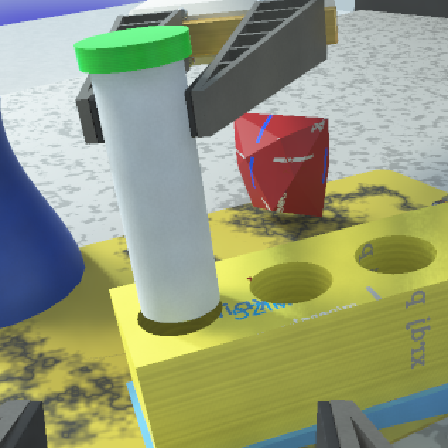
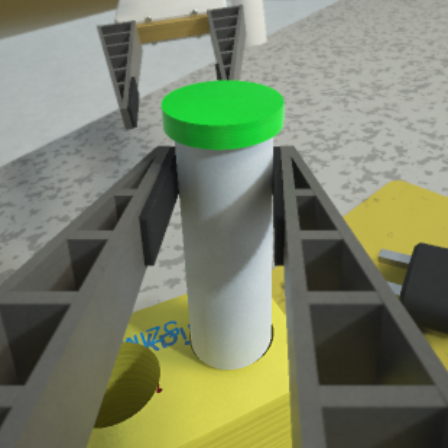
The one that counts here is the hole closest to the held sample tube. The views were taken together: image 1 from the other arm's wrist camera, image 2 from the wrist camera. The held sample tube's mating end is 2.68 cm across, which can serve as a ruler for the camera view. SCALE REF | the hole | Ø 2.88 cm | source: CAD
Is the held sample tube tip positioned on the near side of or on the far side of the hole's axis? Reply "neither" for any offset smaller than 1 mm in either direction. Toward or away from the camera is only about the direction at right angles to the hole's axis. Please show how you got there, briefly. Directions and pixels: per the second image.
The second image: tip at (231, 335), hole at (231, 332)
The first image: tip at (181, 305), hole at (180, 312)
Let g be the gap along the axis, d the offset away from the second image's camera, and s the offset to the right in the second image
s ≈ -0.2 mm
In the second image it looks -0.9 mm out along the axis: 0.7 g + 0.71 d = -0.9
In the first image it looks 2.2 mm out along the axis: 0.86 g - 0.49 d + 0.13 s = 2.2
Solving: g = 1.2 mm, d = -2.4 mm
Answer: Near side
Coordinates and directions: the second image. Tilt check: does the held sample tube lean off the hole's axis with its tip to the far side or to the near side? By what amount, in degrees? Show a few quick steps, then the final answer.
Tip at (231, 335)
50 mm back along its center line: (227, 210)
If it were straight, that would be at (227, 205)
The difference has a component of 4.9 px to the near side
At about 1.81 px/mm, that's 4.9 / 1.81 = 2.7 mm
Its rear end leans asin(2.7 / 50) = 3° that way, so its tip points to the far side
Answer: Far side, 3°
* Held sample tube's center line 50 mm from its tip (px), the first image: (154, 159)
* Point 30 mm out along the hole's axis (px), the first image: (163, 230)
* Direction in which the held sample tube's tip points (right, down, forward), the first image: [0.12, 0.85, 0.51]
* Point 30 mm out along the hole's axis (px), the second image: (229, 259)
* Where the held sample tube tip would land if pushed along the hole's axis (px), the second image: (231, 338)
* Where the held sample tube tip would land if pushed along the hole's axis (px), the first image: (181, 308)
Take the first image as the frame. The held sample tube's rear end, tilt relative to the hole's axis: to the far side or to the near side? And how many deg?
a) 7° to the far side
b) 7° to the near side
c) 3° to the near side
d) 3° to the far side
d
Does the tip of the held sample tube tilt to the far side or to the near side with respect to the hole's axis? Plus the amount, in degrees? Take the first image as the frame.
Near side, 3°
